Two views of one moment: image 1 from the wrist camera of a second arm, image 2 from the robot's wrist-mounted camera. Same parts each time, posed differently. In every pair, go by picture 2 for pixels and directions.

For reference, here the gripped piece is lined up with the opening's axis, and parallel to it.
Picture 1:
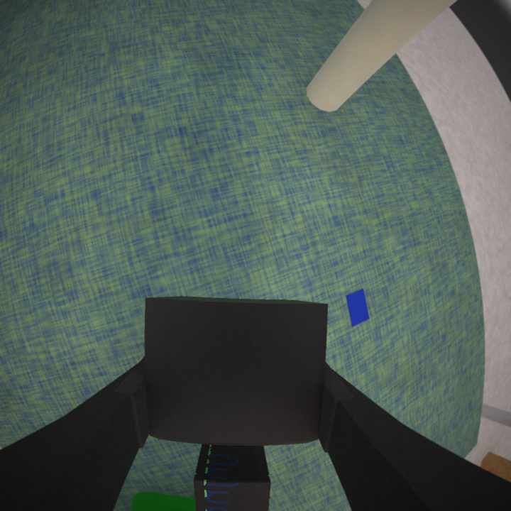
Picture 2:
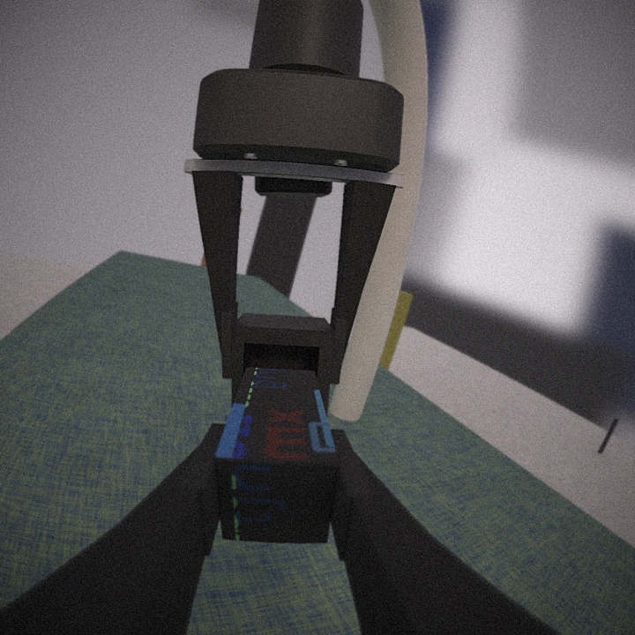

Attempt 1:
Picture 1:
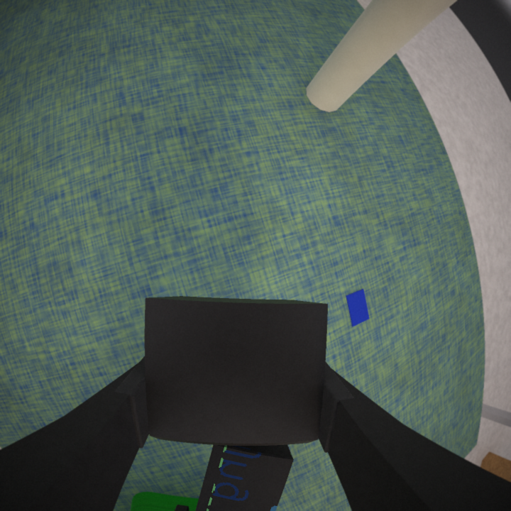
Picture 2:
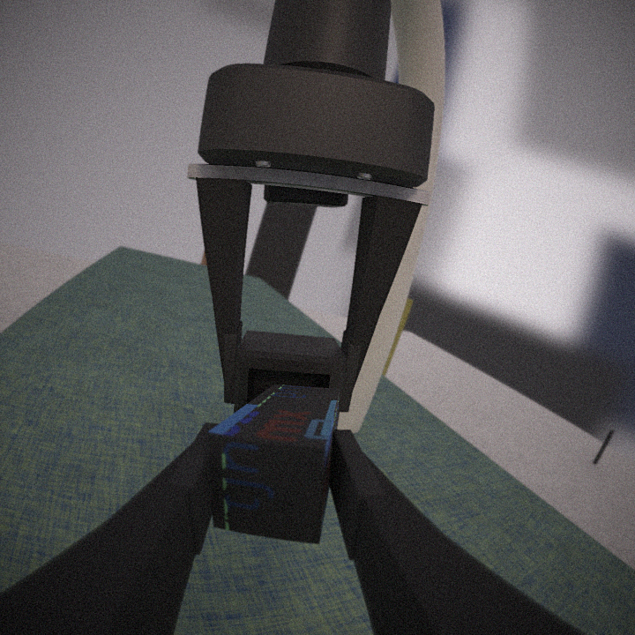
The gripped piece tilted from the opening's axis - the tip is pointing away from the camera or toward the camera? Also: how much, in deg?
away, 11.1 deg

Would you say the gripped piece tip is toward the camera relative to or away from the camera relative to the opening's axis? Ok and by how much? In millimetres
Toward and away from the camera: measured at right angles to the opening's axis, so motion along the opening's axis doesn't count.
0 mm

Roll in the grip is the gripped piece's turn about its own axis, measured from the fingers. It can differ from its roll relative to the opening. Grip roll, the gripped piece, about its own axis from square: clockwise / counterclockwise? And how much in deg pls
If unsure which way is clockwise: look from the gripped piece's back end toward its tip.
counterclockwise, 0.8 deg

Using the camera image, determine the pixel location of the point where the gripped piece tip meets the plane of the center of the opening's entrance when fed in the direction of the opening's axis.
x=304, y=407

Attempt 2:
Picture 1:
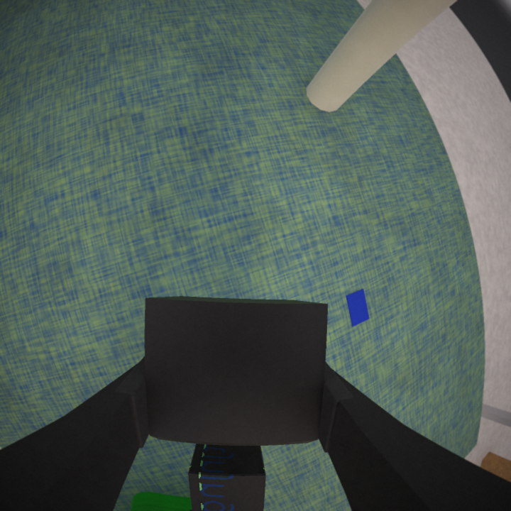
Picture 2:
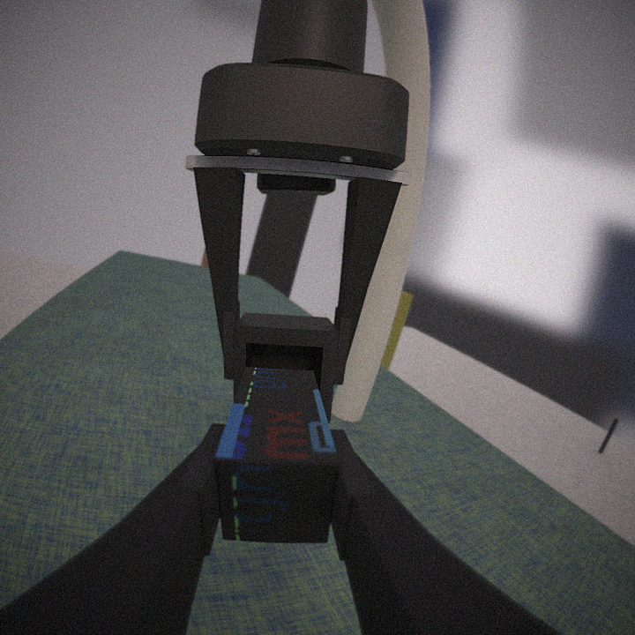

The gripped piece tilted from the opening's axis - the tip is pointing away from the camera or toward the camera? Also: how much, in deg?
toward, 0.1 deg

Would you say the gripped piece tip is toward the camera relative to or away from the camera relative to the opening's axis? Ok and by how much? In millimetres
away, 1 mm

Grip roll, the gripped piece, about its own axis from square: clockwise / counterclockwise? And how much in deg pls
0.0 deg

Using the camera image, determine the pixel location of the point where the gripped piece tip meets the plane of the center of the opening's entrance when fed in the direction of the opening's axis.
x=279, y=382
